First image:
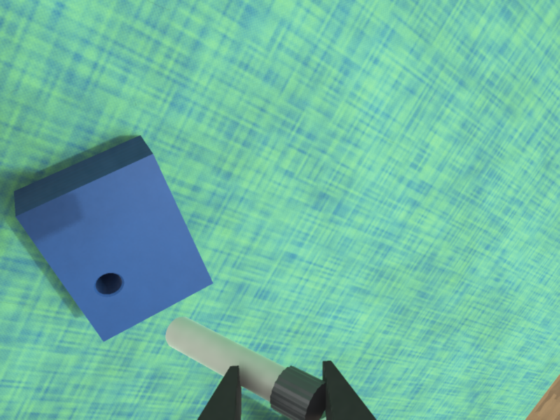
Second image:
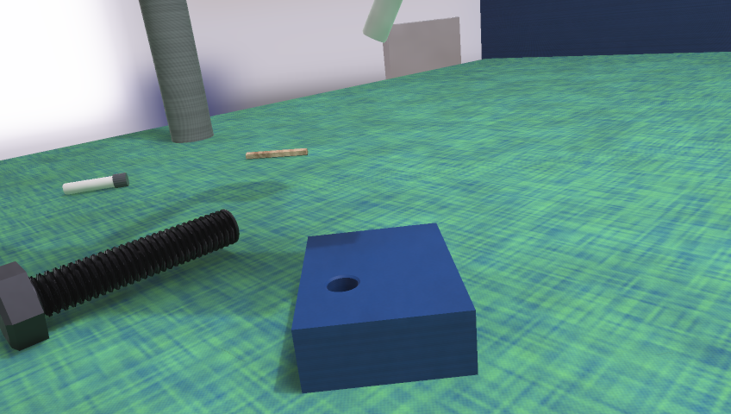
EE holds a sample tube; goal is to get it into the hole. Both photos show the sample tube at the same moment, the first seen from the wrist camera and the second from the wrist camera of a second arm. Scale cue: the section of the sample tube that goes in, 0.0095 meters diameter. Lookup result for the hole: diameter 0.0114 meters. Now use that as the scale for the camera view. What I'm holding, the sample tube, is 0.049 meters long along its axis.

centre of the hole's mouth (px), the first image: (109, 284)
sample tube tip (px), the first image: (176, 330)
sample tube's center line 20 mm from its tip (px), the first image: (227, 357)
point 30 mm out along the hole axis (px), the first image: (121, 325)
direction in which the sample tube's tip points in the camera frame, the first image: [-0.81, -0.25, 0.53]
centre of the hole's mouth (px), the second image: (342, 283)
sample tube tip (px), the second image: (373, 37)
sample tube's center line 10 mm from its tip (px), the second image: (384, 10)
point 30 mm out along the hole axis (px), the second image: (332, 204)
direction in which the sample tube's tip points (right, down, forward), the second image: [-0.38, 0.84, 0.38]
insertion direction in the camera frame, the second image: [0.10, 0.94, 0.33]
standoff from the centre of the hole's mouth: 82 mm
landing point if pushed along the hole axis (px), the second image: (392, 243)
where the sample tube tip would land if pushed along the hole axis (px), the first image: (123, 210)
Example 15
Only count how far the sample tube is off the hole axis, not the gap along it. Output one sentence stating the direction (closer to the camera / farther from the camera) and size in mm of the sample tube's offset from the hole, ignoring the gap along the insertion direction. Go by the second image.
The sample tube is 31 mm farther from the camera.
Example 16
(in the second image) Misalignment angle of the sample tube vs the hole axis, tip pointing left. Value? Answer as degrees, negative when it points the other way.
+28
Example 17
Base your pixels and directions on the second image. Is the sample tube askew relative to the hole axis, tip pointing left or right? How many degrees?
left, 28°
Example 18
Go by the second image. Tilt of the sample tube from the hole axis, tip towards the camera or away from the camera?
away
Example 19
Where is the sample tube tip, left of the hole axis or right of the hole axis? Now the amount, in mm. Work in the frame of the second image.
right, 21 mm
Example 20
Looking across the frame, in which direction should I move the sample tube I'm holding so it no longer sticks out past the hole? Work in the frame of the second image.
To the left.
